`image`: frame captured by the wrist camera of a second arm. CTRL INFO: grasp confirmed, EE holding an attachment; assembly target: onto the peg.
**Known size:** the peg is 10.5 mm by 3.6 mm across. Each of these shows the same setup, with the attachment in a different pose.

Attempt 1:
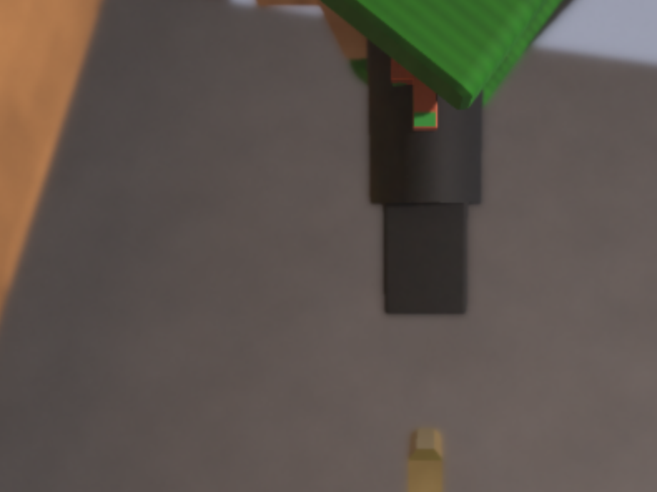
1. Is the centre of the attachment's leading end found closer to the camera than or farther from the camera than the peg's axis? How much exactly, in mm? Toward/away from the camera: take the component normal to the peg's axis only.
0.0 mm
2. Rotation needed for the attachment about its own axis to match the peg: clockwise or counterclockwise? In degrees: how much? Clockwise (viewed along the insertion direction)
0 deg
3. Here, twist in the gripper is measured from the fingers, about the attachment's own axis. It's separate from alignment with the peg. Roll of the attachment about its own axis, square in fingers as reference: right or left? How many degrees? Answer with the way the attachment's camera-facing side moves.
0 deg

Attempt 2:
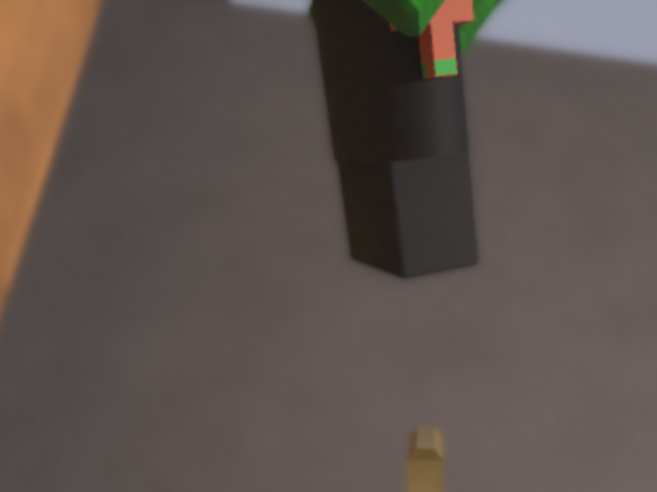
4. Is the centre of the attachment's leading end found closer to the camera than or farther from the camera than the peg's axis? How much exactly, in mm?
Closer, 2.6 mm
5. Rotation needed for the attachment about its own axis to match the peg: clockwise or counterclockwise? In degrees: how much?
Clockwise, 23 deg

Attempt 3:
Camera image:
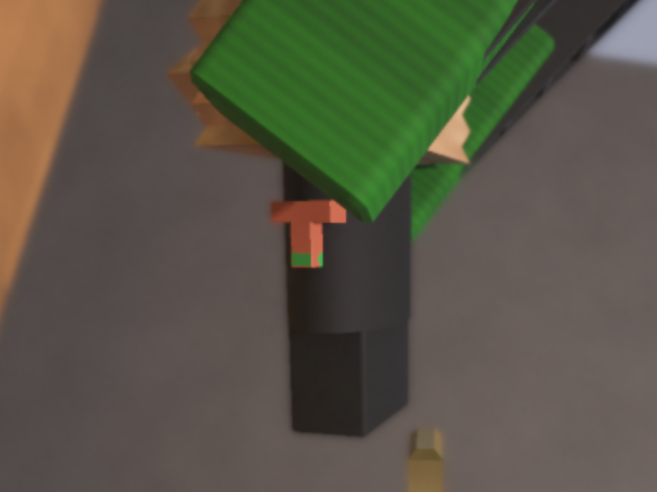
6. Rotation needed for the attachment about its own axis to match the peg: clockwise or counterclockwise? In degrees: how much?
Counterclockwise, 15 deg
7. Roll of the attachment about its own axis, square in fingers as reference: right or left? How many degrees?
Left, 15 deg

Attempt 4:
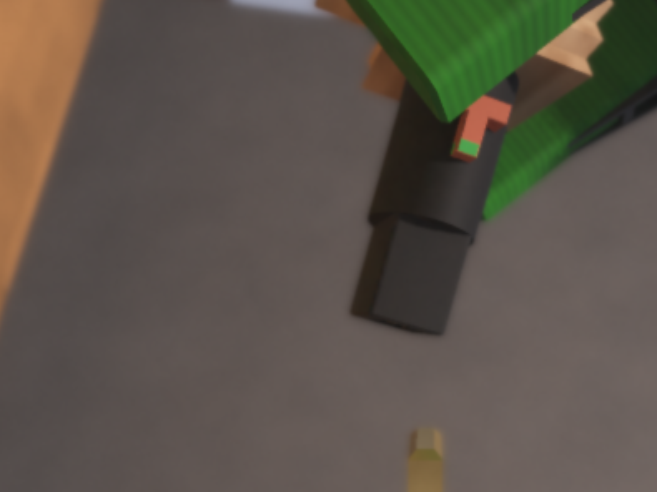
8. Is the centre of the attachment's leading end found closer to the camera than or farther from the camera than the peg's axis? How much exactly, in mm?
Farther, 2.7 mm
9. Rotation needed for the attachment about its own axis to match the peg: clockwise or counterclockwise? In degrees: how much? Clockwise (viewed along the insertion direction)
Clockwise, 12 deg
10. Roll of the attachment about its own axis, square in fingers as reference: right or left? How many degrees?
Right, 23 deg

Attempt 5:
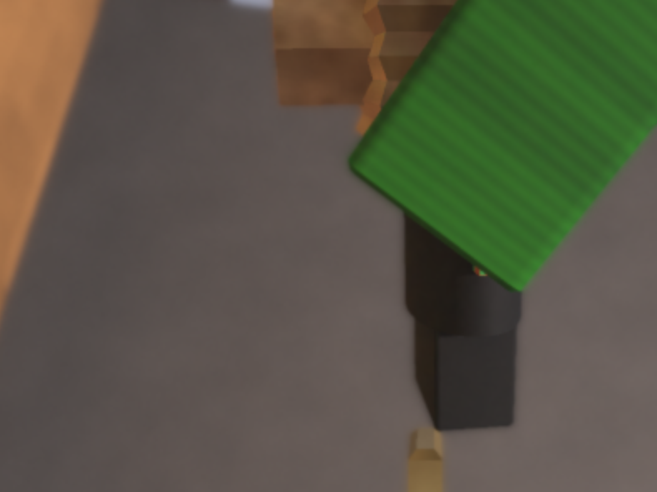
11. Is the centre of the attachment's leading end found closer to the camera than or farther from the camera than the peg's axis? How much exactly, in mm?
Farther, 0.2 mm
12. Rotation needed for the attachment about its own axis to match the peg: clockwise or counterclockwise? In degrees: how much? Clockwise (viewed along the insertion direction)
Clockwise, 9 deg
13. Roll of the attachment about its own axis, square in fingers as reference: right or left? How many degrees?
Right, 9 deg

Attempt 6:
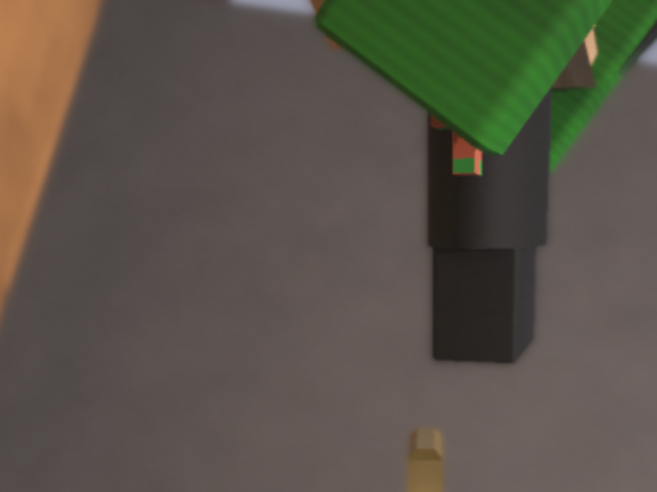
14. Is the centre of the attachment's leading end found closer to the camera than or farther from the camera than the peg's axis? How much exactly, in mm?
Closer, 3.2 mm
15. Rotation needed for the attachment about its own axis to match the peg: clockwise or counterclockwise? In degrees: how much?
Counterclockwise, 14 deg
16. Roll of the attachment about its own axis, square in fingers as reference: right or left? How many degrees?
0 deg

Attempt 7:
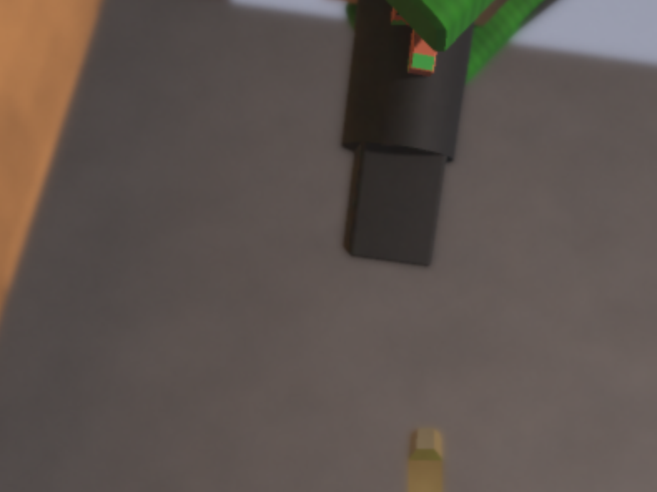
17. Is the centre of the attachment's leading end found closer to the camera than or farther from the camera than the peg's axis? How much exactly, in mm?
Farther, 0.3 mm
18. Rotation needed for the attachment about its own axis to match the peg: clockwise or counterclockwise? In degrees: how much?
Clockwise, 8 deg

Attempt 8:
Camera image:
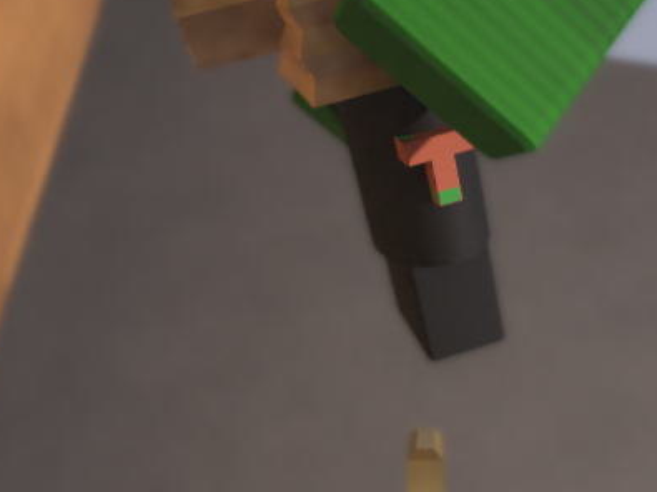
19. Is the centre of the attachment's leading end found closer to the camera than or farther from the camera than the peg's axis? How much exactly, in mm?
Farther, 2.0 mm
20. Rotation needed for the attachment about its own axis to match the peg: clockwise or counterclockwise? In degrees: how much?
Clockwise, 13 deg
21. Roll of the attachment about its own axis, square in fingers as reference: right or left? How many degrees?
Left, 3 deg
